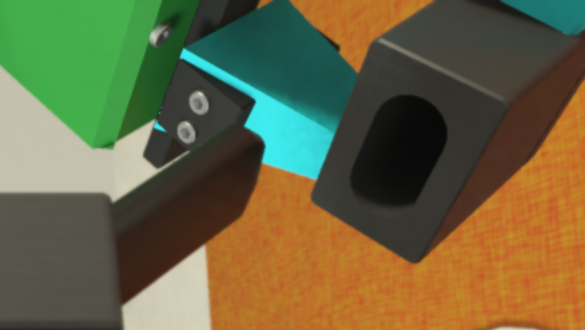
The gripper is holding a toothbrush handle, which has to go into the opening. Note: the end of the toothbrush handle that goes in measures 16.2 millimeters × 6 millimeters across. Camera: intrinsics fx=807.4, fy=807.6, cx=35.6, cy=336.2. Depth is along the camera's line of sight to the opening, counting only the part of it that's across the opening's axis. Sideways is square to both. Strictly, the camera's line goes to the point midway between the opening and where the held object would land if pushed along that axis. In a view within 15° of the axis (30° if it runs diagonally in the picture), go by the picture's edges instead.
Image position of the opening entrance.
(395, 159)
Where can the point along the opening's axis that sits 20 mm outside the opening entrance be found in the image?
(322, 217)
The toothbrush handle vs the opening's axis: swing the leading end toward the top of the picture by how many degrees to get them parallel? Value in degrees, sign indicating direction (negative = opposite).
-1
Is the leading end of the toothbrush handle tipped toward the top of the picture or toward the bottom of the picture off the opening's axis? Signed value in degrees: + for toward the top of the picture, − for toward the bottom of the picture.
1
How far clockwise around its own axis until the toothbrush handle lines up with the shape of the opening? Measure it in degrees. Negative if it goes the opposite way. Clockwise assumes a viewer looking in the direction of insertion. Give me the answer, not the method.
3
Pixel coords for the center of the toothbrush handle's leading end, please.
(250, 161)
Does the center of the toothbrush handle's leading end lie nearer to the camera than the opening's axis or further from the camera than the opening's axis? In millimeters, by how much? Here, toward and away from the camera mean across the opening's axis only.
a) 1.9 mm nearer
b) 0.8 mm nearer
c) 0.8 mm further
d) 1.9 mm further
d
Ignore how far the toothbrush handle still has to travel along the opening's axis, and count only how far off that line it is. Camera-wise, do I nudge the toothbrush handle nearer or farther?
nearer
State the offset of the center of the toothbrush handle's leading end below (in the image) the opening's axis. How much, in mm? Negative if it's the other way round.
-12.6
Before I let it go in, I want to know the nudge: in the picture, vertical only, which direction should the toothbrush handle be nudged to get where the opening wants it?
Down
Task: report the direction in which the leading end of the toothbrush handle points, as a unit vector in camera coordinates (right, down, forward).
[0.73, -0.53, 0.43]
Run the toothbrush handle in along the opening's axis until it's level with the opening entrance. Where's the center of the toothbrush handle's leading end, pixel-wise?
(337, 101)
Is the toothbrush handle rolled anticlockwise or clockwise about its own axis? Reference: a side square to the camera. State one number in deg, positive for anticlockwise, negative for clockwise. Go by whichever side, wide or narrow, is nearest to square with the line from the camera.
34
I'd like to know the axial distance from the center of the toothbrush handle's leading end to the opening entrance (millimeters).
22.5 mm
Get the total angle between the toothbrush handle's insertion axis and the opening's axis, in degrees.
1°
